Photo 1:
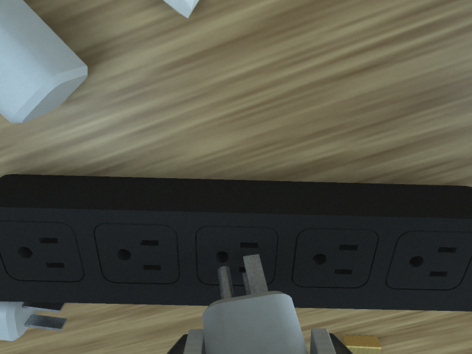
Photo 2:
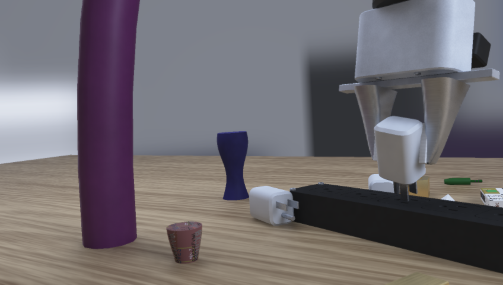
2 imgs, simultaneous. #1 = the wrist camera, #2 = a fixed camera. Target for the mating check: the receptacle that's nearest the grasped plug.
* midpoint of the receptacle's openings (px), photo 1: [236, 257]
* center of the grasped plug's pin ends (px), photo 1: [237, 266]
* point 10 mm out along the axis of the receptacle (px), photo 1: [235, 274]
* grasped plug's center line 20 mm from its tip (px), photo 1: [247, 314]
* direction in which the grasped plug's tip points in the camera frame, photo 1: [-0.18, -0.69, 0.70]
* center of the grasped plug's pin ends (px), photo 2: [403, 194]
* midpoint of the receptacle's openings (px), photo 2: [403, 200]
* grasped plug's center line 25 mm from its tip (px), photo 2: [401, 167]
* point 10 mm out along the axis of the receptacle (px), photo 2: [402, 188]
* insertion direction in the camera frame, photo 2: [0.06, 1.00, 0.06]
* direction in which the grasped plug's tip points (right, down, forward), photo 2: [0.20, 0.90, 0.39]
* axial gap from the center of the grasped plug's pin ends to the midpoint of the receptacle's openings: 4.8 mm
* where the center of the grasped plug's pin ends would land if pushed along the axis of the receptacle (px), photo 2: [403, 200]
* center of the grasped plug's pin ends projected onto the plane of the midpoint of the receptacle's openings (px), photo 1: [237, 258]

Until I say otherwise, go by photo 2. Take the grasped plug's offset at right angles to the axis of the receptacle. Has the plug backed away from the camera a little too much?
No

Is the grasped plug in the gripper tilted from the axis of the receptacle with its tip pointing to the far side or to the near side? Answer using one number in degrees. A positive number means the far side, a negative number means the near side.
21

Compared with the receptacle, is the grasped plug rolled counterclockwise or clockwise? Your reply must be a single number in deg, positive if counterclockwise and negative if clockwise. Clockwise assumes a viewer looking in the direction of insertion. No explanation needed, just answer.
2

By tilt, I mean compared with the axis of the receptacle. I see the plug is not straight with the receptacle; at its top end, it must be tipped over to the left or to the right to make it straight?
It must be tipped to the right.

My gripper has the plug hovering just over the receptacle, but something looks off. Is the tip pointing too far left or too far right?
Too far right.
